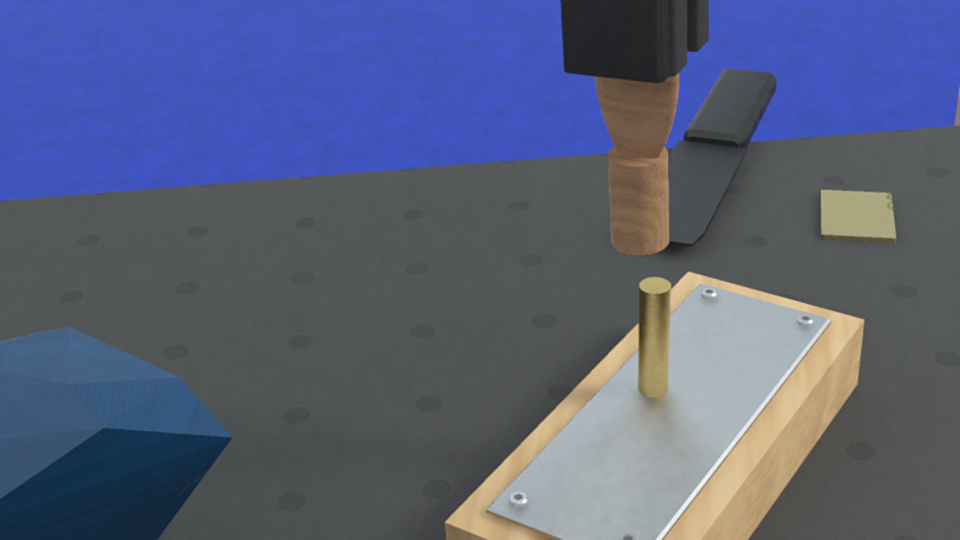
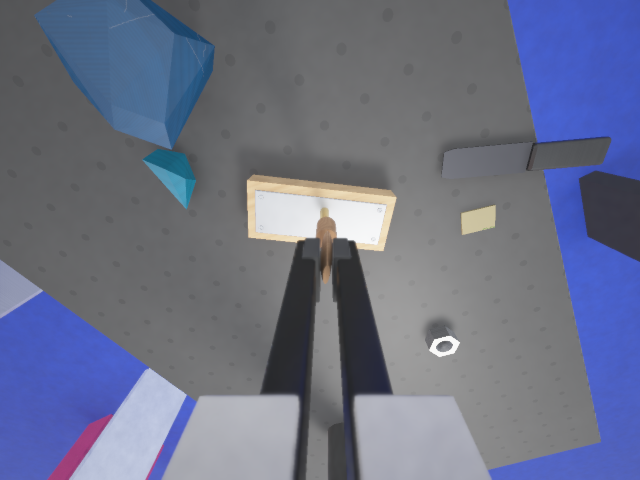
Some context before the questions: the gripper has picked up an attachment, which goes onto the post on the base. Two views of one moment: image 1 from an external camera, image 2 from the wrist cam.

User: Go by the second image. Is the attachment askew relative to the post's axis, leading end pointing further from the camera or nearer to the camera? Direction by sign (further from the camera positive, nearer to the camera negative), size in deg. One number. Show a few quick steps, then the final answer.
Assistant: If it were straight, the attachment would be seen about 24° from end-on
It's seen about 21° from end-on
Its rear end leans 24 - 21 = 3° nearer to the camera, so its leading end points further from the camera
So: 3
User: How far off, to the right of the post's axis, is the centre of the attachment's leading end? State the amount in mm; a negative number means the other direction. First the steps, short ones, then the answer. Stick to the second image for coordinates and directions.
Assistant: Leading end at (326, 225), post at (324, 225)
Gap along the axis ≈ 10.6 mm
Pushed straight on, it lands at (326, 220)
Its miss has a component of 2.0 px to the right
Scale that way ≈ 1.3 px/mm
Offset = 2.0 / 1.3 = 1.5 mm
So: 1.5
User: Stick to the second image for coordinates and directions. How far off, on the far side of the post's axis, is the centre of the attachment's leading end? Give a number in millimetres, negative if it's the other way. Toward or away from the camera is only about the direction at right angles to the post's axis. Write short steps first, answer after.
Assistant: The second image: leading end at (326, 225), post at (324, 225)
The first image: leading end at (640, 241), post at (655, 285)
Let g be the gap along the axis, d the offset away from the second image's camera, and s the offset to the right in the second image
s ≈ 1.5 mm
In the second image it looks -0.1 mm out along the axis: 0.4 g + 0.92 d - 0.01 s = -0.1
In the first image it looks 10.6 mm out along the axis: 0.85 g - 0.19 d + 0.49 s = 10.6
Solving: g = 10.6 mm, d = -4.7 mm
So: -4.7
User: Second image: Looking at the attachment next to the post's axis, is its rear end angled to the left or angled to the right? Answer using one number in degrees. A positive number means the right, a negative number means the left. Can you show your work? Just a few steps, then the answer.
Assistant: Leading end at (326, 225)
50 mm back along its center line: (326, 258)
If it were straight, that would be at (326, 261)
The difference has a component of 0.1 px to the right
At about 1.8 px/mm, that's 0.1 / 1.8 = 0.1 mm
Its rear end leans asin(0.1 / 50) = 0° that way
So: 0
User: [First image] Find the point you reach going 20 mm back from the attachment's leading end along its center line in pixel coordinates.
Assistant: (638, 168)
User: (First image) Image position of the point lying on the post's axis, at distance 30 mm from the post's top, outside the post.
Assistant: (657, 177)
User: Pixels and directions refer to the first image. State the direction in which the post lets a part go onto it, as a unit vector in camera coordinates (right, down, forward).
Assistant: [0.05, 0.86, 0.51]
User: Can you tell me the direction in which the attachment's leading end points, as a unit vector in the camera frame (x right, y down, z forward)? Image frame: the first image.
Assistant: [0.08, 0.86, 0.50]
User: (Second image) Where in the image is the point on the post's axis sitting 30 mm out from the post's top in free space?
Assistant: (323, 243)
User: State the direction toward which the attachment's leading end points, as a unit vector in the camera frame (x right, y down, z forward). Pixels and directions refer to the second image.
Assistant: [0.00, -0.43, 0.90]
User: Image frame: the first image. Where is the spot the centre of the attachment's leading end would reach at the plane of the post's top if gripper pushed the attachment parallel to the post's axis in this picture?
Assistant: (639, 278)
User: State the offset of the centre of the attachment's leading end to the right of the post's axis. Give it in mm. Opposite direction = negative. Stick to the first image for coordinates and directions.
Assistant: -3.8
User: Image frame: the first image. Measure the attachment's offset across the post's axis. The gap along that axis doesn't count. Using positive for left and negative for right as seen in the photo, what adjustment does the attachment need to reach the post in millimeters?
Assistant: -3.8 mm
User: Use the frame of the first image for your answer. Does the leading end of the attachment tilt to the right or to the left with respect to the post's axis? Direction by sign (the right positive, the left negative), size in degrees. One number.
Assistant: 2
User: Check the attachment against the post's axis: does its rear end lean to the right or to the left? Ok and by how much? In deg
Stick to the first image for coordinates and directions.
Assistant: 2° left
